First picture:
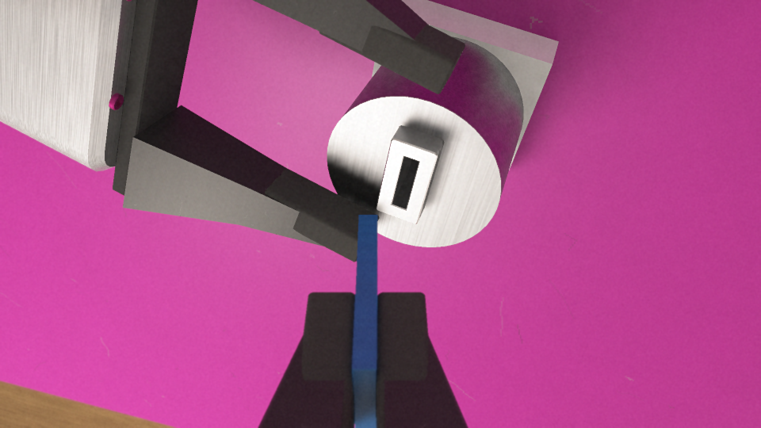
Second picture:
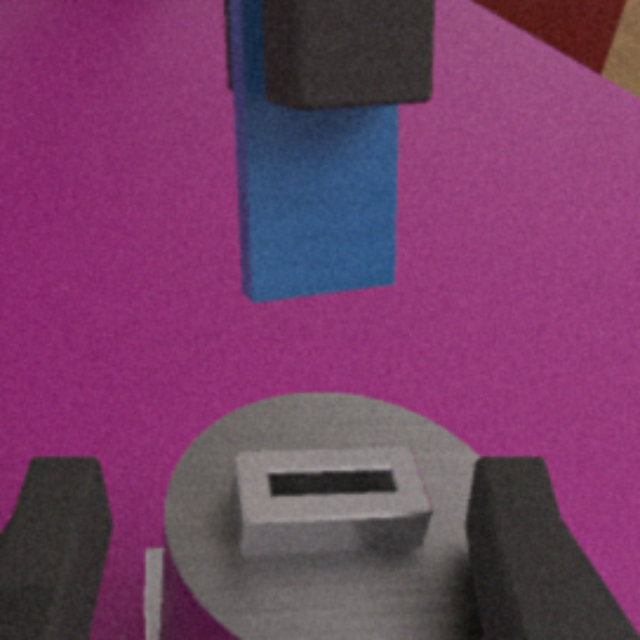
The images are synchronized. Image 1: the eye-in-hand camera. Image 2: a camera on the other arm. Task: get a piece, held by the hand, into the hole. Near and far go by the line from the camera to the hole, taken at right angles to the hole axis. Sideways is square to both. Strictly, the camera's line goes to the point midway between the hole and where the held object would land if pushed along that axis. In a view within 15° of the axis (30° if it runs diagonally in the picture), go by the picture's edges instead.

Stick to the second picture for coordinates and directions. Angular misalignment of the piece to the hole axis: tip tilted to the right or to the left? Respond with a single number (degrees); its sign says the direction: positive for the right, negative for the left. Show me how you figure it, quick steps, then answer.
Tip at [319, 290]
20 mm back along its center line: [317, 125]
If it were straight, that would be at [344, 141]
The difference has a component of 31.4 px to the left
At about 8.84 px/mm, that's 31.4 / 8.84 = 3.6 mm
Its tail end leans asin(3.6 / 20) = 10° that way, so its tip points to the right
Answer: 10

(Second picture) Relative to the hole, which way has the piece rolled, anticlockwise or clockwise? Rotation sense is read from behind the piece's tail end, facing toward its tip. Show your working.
Across its tip, its midline runs from [246, 299] to [387, 281]
Matched to the hole, that would run from [243, 295] to [392, 284]
So it's rolled about 11° anticlockwise
Answer: Anticlockwise

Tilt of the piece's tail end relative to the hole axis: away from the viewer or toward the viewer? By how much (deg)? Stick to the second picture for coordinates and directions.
Away, 16°

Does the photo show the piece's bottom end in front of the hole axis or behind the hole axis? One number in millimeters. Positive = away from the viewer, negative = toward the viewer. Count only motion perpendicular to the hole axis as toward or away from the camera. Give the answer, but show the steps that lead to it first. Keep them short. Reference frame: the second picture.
The second picture: tip at [319, 290], hole at [332, 481]
The first picture: tip at [368, 243], hole at [404, 184]
Let g be the gap along the axis, d the offset away from the second picture's camera, and s the offset to the right in the second picture
s ≈ -6.7 mm
In the second picture it looks 22.5 mm out along the axis: 0.69 g + 0.72 d + 0.03 s = 22.5
In the first picture it looks -1.1 mm across the axis (right is positive): 0.99 d - 0.14 s = -1.1
Solving: g = 35.0 mm, d = -2.1 mm
Answer: -2.1
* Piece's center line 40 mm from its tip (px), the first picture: [365, 379]
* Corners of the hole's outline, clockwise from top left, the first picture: [403, 156], [418, 161], [405, 209], [391, 204]
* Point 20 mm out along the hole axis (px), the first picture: [382, 226]
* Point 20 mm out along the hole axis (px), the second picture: [354, 380]
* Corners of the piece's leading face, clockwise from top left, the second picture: [241, 294], [380, 276], [395, 285], [252, 304]
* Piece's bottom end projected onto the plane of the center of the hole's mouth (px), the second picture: [287, 482]
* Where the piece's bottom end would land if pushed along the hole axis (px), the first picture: [409, 166]

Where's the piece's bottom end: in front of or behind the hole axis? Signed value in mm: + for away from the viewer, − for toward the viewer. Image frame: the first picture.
-6.9

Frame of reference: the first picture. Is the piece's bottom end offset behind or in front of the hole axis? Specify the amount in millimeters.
In front, 6.9 mm
